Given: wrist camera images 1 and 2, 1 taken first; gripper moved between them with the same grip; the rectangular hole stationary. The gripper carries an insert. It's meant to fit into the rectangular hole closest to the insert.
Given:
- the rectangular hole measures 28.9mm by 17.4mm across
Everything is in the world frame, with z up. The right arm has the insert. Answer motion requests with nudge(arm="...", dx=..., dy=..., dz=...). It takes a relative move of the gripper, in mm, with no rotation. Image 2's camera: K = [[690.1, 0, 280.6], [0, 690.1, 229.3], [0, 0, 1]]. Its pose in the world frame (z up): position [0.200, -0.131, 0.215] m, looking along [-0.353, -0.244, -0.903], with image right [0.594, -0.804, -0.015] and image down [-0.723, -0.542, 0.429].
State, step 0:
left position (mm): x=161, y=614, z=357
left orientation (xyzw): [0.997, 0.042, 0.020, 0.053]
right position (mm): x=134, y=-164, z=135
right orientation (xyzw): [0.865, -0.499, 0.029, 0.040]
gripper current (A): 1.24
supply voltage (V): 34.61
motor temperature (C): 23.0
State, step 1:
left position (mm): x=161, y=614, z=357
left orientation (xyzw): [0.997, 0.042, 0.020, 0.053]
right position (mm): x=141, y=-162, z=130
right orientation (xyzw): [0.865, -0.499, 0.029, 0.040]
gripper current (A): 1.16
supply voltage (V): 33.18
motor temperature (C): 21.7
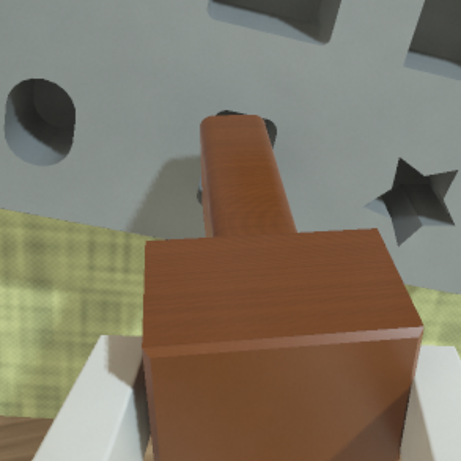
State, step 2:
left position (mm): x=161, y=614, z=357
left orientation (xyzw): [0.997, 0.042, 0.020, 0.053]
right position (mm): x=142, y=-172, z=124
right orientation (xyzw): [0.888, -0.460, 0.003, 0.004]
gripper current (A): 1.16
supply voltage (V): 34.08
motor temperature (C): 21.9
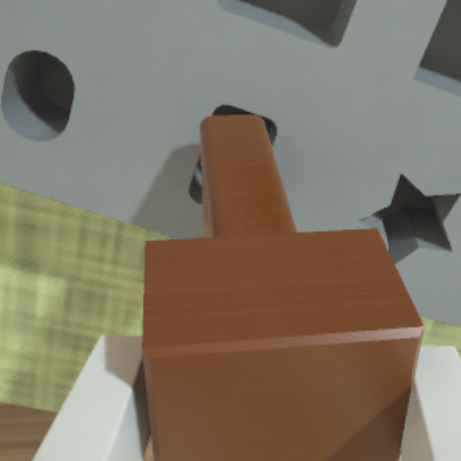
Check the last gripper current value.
1.16 A
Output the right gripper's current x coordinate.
142 mm
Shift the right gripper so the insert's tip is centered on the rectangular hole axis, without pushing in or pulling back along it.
nudge(arm="right", dx=-2, dy=-1, dz=0)
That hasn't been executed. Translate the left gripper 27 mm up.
nudge(arm="left", dx=0, dy=0, dz=27)
